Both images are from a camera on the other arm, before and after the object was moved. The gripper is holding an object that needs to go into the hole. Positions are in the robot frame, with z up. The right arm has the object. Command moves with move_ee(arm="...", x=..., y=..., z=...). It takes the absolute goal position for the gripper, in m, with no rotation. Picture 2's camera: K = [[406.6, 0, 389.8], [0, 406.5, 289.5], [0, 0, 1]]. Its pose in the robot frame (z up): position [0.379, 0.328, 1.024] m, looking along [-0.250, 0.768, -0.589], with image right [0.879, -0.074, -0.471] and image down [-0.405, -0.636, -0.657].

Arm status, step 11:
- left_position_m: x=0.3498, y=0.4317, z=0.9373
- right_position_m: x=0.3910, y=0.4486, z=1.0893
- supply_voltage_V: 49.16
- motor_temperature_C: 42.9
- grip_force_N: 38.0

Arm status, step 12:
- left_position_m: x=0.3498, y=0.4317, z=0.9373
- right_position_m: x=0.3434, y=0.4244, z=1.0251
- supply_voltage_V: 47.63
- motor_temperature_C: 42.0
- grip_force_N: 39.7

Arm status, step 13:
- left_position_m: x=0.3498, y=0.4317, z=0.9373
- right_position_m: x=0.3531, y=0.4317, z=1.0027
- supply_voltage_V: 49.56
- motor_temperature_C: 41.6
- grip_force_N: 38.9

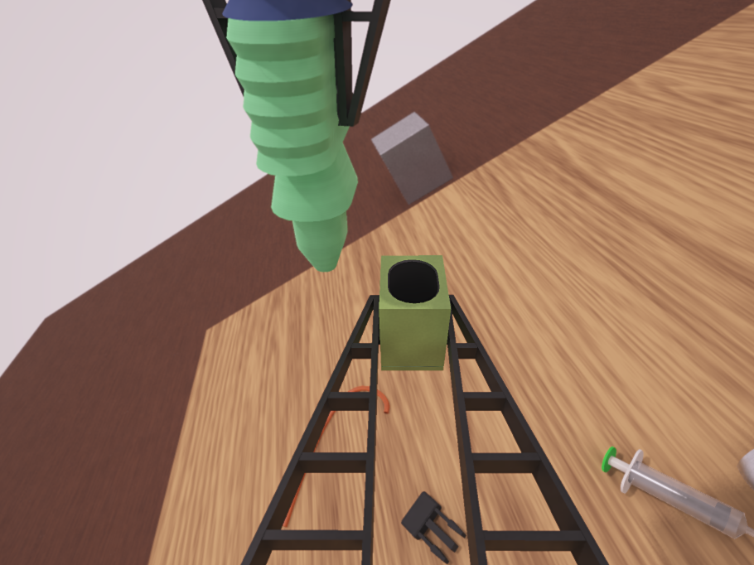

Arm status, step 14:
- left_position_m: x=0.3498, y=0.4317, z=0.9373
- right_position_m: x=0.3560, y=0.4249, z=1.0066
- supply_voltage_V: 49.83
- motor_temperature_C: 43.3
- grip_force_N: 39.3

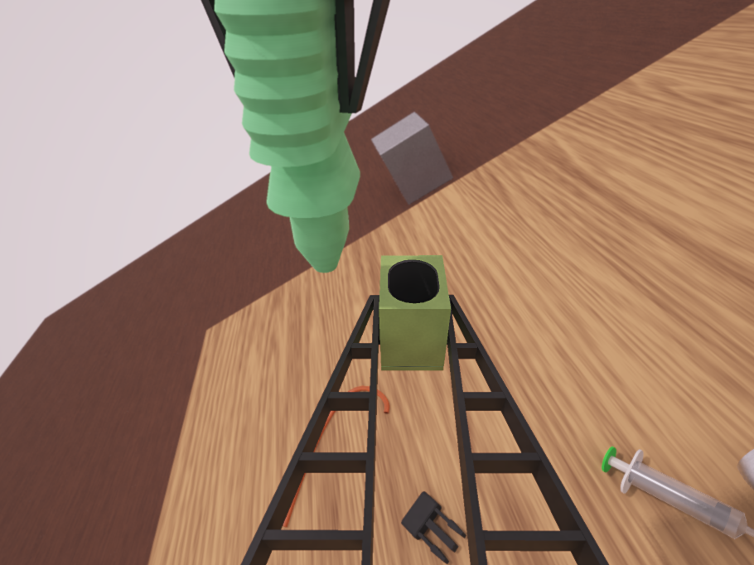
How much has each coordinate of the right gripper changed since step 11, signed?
x=-0.0350, y=-0.0237, z=-0.0827

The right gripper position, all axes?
x=0.3560, y=0.4249, z=1.0066

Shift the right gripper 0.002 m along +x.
move_ee(arm="right", x=0.3580, y=0.4249, z=1.0066)
